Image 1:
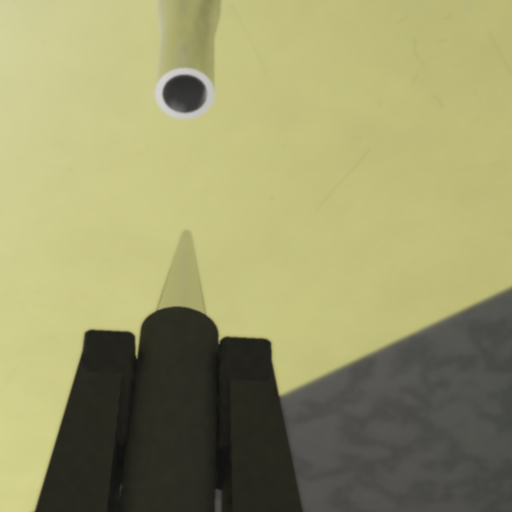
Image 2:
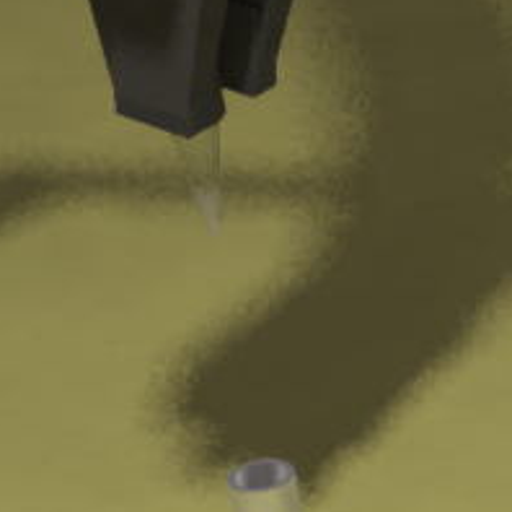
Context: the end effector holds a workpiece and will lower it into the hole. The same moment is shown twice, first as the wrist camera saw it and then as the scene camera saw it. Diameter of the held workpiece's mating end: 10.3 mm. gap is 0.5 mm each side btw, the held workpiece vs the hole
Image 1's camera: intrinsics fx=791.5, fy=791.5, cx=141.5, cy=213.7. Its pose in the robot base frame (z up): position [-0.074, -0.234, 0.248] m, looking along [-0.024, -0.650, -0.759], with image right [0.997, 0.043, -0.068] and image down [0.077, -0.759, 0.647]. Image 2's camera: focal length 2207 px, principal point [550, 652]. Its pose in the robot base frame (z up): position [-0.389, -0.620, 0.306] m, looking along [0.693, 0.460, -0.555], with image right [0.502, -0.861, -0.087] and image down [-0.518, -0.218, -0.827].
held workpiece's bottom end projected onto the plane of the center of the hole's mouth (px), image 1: [192, 88]

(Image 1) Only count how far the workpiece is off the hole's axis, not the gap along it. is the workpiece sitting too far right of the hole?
yes

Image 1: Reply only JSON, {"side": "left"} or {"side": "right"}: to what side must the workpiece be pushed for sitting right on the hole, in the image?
{"side": "left"}
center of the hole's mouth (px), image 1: [184, 94]
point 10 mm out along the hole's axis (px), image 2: [253, 434]
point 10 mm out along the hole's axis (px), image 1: [183, 116]
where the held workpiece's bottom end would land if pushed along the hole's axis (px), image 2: [258, 470]
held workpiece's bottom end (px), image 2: [216, 237]
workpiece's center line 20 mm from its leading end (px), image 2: [197, 143]
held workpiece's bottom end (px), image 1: [186, 233]

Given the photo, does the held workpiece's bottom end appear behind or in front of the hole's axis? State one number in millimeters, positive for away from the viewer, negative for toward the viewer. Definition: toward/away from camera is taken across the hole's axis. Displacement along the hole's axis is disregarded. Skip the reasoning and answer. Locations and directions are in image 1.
-2
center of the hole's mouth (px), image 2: [260, 475]

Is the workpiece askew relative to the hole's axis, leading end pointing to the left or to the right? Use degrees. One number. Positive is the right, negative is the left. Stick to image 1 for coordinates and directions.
+1

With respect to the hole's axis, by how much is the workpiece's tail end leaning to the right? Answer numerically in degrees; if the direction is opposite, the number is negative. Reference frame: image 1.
-1
